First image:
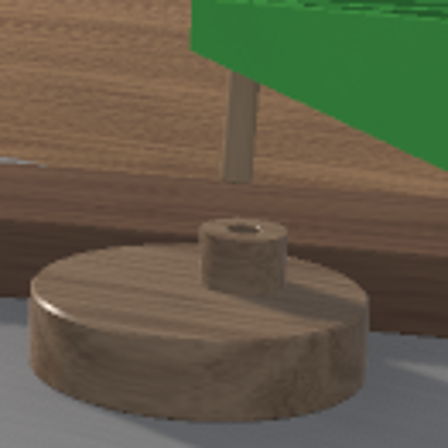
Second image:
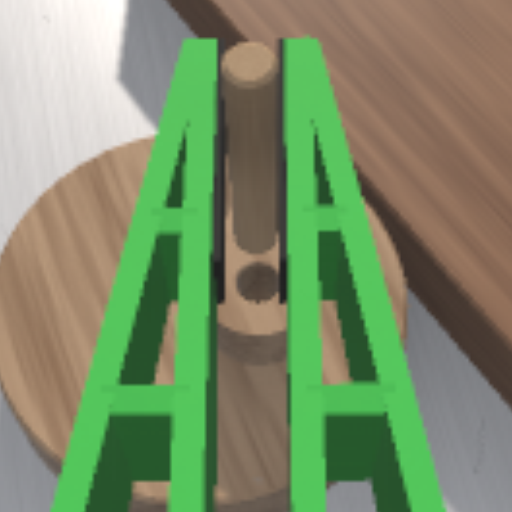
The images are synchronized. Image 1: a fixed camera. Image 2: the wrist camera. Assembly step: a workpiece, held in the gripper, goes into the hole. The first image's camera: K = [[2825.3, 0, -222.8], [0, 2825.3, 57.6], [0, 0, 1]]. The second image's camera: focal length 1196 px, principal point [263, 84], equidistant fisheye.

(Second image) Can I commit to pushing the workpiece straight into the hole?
No. Swing the workpiece's rear end 2.5° away from the viewer, pivoting on its tip. Shift the workpiece 2.4 mm toward the viewer. Then push it straight in.
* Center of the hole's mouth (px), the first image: [244, 229]
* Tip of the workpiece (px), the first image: [236, 180]
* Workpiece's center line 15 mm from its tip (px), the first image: [241, 103]
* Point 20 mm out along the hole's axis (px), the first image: [248, 125]
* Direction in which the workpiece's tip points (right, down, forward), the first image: [-0.03, 0.97, 0.24]
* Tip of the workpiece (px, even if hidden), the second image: [256, 236]
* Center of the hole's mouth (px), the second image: [258, 282]
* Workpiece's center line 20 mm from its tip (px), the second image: [253, 160]
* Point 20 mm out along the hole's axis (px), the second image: [255, 209]
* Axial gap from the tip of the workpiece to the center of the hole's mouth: 8.9 mm
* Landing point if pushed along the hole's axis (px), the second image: [257, 267]
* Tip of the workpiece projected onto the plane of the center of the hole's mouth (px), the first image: [234, 226]
